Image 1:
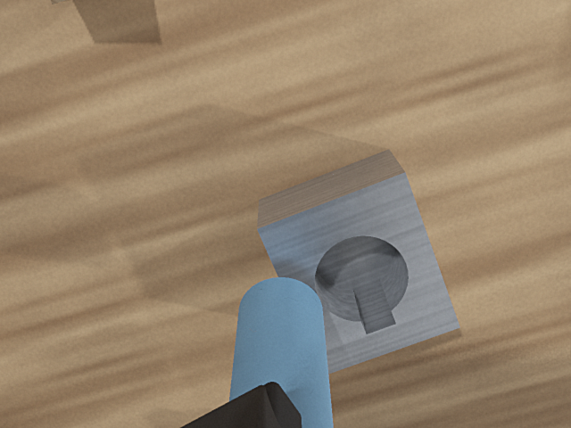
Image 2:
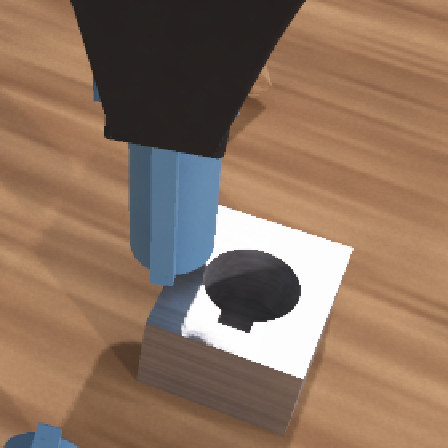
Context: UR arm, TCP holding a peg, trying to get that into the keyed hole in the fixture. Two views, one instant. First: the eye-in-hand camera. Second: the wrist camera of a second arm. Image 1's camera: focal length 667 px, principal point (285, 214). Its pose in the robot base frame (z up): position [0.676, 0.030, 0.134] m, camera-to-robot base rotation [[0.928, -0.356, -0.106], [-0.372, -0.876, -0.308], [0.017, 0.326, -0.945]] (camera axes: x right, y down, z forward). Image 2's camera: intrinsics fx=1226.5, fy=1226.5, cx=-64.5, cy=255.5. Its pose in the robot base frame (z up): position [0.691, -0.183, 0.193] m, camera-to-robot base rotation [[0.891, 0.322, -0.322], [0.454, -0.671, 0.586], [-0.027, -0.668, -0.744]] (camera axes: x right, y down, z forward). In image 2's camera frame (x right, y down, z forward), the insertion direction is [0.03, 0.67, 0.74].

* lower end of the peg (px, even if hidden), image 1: (280, 310)
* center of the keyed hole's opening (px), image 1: (361, 279)
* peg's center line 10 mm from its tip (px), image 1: (280, 343)
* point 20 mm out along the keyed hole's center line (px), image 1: (376, 331)
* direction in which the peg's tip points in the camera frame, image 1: [0.00, -0.44, 0.90]
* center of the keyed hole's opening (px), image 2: (251, 284)
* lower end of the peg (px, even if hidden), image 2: (172, 243)
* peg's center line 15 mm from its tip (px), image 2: (173, 192)
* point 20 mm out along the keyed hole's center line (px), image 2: (270, 209)
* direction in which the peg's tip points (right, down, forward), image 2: [0.13, 0.61, 0.78]
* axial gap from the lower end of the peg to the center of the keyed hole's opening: 3 mm
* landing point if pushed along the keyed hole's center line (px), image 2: (170, 252)
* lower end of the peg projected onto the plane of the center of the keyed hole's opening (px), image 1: (280, 304)
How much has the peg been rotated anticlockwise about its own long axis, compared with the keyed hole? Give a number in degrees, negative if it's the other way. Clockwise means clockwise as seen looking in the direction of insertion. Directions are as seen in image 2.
10
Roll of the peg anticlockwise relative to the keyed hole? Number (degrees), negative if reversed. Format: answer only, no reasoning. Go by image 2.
10
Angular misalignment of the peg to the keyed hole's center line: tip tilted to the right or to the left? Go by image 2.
right
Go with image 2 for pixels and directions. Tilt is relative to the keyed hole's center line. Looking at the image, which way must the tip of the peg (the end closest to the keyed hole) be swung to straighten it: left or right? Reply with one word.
left
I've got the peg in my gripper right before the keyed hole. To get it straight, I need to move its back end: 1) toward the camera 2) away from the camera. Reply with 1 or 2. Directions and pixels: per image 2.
2
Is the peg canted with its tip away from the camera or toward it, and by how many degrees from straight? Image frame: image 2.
Tip away from the camera, 6°
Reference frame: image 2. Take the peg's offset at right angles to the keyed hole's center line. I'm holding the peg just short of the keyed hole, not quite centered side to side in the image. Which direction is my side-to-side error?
Leftward.
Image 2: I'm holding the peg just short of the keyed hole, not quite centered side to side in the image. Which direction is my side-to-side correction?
Rightward.
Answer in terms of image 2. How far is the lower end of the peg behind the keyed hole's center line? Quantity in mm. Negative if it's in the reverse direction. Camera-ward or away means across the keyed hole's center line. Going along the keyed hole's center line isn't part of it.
4
